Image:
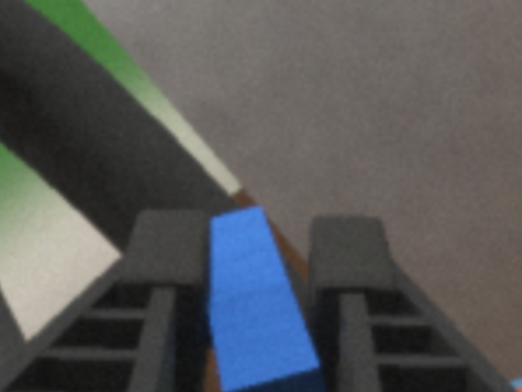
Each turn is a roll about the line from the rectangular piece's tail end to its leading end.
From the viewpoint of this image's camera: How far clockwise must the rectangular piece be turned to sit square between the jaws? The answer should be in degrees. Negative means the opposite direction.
16
